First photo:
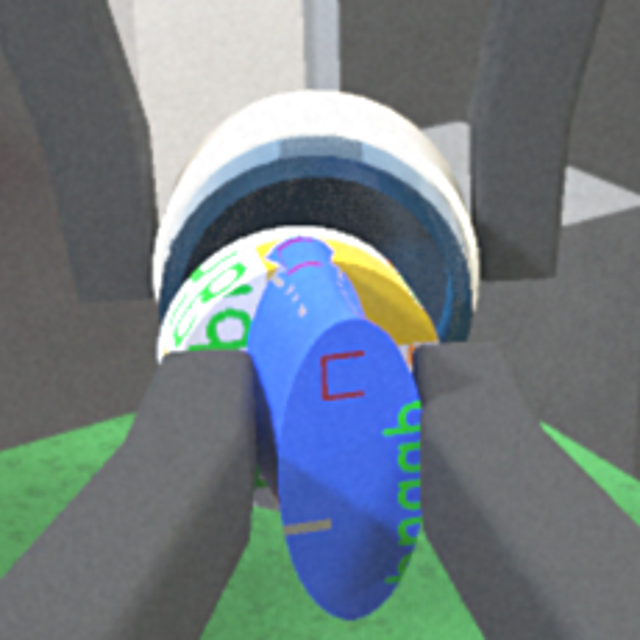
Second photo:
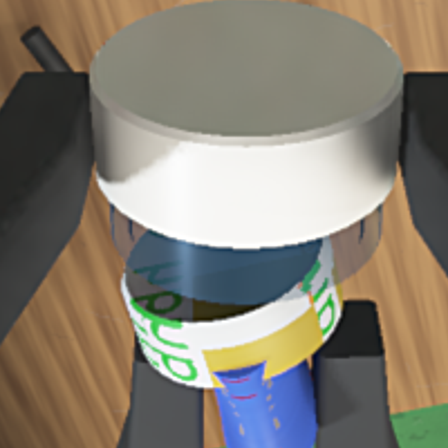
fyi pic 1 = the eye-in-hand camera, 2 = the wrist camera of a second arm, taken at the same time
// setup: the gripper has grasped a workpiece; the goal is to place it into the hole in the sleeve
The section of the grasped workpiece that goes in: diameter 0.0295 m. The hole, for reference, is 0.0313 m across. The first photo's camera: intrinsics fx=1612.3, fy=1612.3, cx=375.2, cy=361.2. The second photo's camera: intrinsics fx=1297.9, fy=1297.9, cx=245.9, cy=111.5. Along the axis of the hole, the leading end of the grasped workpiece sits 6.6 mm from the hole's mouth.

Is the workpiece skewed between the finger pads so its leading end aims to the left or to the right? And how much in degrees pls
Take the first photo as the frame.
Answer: left, 13 degrees
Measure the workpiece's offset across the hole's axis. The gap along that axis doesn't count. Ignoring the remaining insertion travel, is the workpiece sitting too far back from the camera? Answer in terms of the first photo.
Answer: Yes.
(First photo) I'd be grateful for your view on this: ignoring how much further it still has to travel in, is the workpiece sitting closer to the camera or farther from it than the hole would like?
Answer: farther
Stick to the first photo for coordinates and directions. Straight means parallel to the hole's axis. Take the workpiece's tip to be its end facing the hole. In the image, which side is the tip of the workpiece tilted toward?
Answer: Left
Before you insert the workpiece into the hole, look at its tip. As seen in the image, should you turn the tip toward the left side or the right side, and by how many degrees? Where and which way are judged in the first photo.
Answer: The right side, 13 degrees
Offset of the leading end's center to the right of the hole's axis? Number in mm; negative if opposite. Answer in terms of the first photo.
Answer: -3
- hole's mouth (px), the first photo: (316, 307)
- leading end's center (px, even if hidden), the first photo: (288, 347)
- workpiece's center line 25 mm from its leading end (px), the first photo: (341, 452)
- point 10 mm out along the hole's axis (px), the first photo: (316, 340)
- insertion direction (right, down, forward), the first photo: [-0.03, -0.39, 0.92]
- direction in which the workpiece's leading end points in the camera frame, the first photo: [-0.26, -0.42, 0.87]
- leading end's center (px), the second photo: (222, 252)
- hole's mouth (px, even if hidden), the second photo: (246, 220)
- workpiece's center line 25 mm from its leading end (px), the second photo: (262, 381)
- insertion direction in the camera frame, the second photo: [0.00, -0.87, -0.49]
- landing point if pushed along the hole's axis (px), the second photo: (222, 212)
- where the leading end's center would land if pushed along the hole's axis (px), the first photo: (289, 325)
